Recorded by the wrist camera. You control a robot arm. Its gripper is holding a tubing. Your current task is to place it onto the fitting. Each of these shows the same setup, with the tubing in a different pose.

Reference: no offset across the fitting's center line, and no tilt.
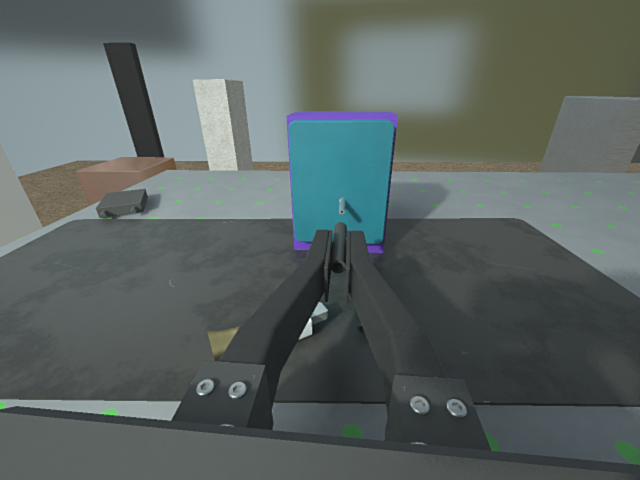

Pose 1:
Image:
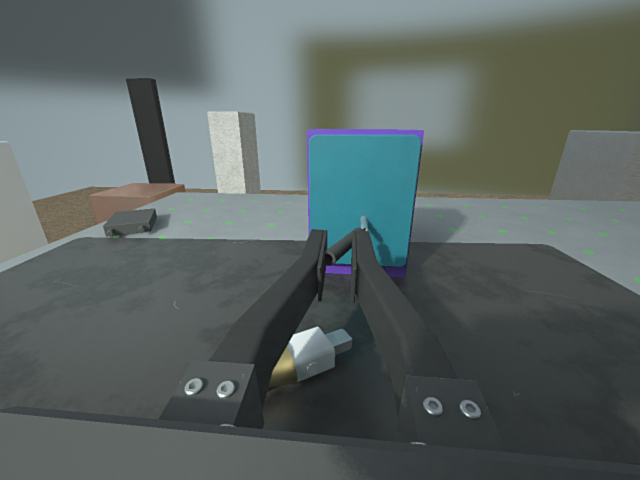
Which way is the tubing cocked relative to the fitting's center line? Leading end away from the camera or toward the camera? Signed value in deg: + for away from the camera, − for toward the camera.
5
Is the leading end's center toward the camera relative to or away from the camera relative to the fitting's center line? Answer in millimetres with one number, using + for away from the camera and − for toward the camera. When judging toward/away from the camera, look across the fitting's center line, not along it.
-1.2
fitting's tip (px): (364, 229)
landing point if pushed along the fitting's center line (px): (358, 228)

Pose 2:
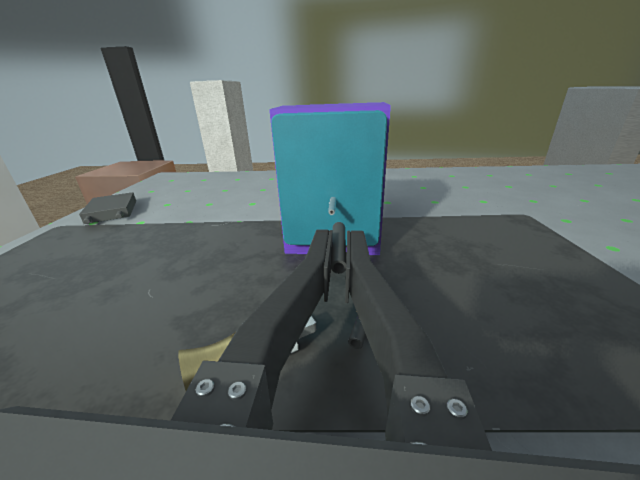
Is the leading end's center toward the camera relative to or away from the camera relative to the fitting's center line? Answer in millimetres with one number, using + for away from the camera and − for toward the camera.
5.7
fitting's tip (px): (331, 212)
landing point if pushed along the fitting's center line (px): (339, 221)

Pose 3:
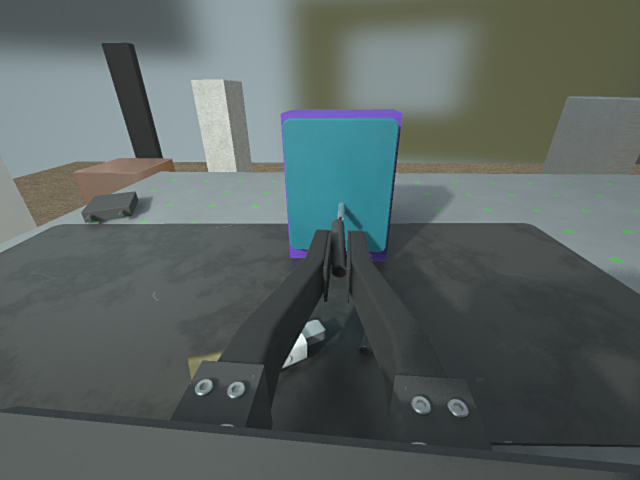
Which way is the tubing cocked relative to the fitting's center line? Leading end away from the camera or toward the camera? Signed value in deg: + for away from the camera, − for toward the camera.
-6
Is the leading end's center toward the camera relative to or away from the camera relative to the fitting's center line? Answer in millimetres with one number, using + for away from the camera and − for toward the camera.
0.8
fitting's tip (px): (341, 218)
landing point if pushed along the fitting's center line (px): (338, 219)

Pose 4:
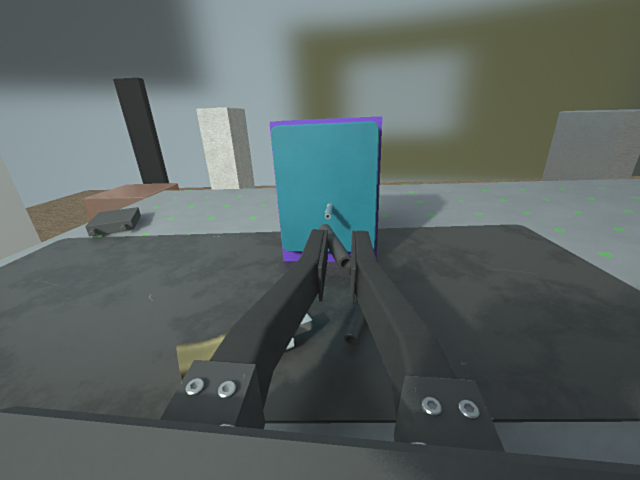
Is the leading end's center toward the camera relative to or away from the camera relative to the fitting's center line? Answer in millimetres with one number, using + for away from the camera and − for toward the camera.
3.4
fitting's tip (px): (327, 216)
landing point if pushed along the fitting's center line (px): (326, 221)

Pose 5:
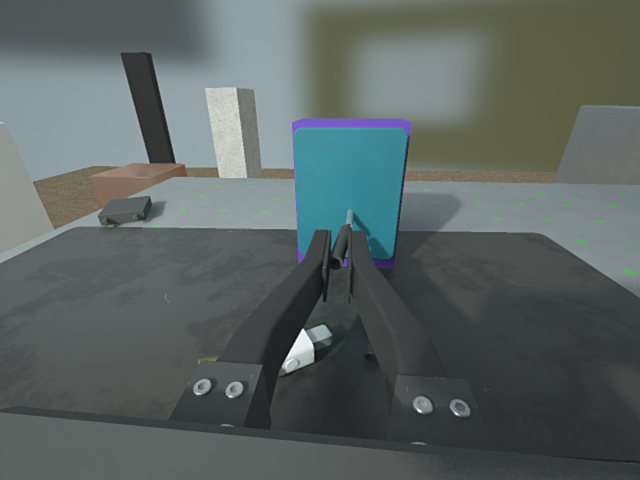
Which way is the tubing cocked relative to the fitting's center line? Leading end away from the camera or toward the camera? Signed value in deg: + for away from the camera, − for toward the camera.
3
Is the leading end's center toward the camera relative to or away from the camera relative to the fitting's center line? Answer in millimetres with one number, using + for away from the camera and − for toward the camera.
-0.1
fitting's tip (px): (349, 225)
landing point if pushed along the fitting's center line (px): (346, 224)

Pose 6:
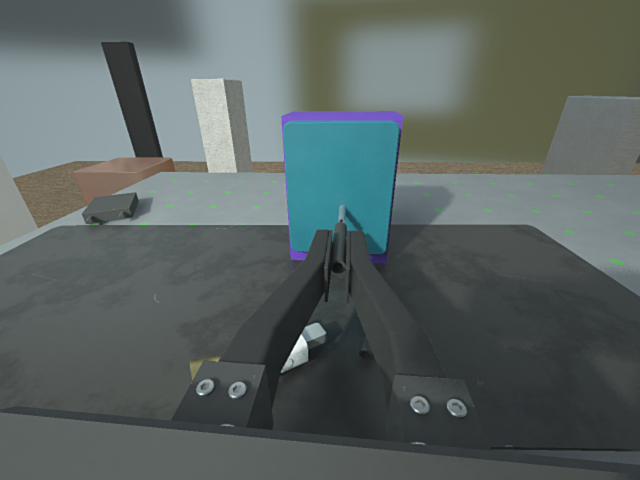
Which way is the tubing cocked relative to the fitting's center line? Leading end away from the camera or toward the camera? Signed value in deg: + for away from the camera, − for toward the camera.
0
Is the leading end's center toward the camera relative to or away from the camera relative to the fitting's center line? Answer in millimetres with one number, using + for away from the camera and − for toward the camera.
1.3
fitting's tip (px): (341, 221)
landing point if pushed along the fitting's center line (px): (341, 223)

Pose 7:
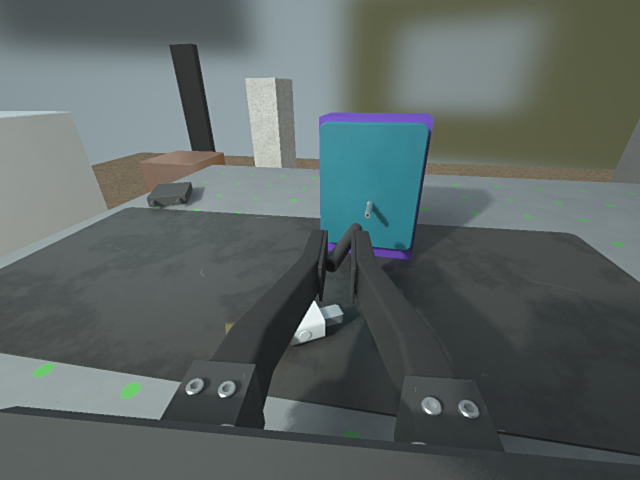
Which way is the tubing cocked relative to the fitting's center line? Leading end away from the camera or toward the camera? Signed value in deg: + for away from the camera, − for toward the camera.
-2
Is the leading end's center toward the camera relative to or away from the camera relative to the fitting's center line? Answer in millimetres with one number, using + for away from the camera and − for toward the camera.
-0.7
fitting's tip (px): (367, 215)
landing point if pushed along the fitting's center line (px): (361, 212)
